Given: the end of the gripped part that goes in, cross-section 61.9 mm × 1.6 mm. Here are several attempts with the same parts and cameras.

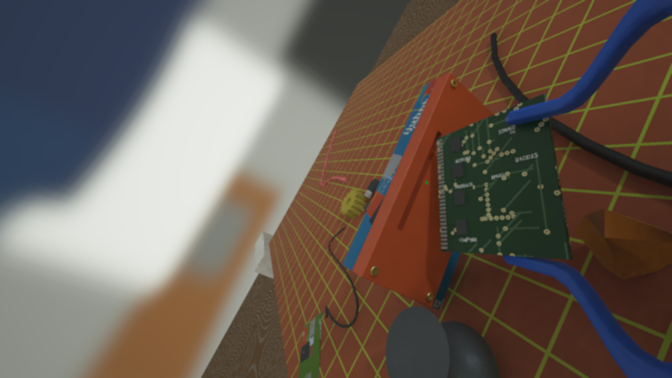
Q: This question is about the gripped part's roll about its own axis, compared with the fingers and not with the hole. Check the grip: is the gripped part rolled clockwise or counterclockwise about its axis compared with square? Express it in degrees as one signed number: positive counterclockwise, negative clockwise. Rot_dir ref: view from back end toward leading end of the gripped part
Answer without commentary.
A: -9
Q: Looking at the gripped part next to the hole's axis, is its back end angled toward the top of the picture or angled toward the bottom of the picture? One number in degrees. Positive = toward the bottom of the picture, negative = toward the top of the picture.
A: -9
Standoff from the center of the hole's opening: 10.0 mm

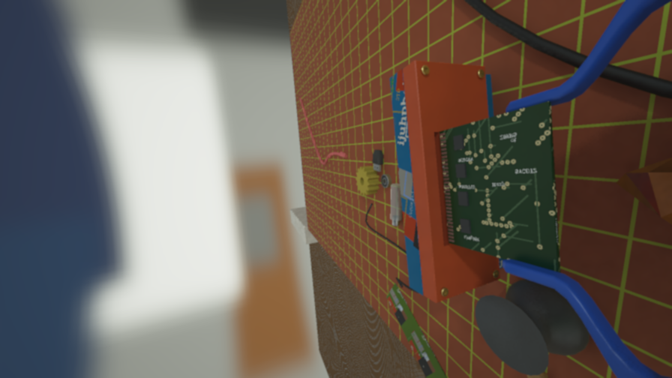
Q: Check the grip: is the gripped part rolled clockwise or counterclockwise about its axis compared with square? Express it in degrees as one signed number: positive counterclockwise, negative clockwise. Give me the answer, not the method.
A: 8
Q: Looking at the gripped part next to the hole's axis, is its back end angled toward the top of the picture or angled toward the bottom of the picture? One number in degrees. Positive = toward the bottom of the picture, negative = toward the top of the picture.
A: 0
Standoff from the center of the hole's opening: 1.9 mm
